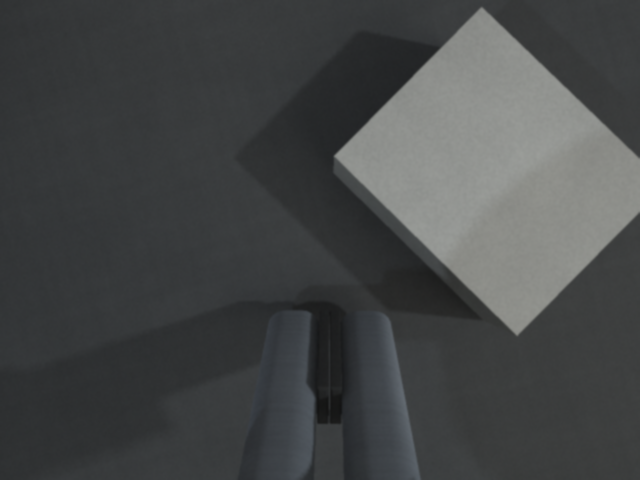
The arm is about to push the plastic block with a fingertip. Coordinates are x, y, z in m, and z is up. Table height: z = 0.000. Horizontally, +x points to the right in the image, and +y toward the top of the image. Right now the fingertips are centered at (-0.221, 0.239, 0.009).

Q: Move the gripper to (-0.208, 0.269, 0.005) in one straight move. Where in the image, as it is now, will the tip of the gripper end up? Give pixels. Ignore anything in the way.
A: (378, 205)

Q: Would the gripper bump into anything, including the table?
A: Yes.

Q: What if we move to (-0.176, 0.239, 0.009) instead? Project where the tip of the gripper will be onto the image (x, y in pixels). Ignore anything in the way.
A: (512, 326)

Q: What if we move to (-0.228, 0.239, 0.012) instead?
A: (299, 327)
